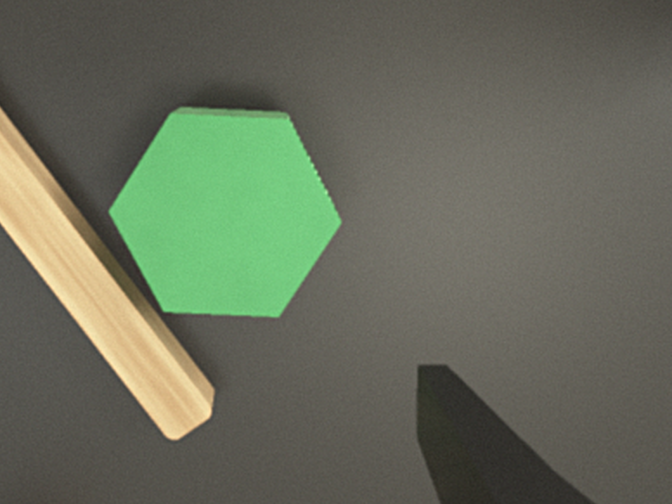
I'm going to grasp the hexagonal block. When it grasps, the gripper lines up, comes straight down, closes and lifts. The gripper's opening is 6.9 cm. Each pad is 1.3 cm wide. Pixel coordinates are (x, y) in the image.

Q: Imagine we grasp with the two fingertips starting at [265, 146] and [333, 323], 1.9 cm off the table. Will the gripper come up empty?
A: Yes.
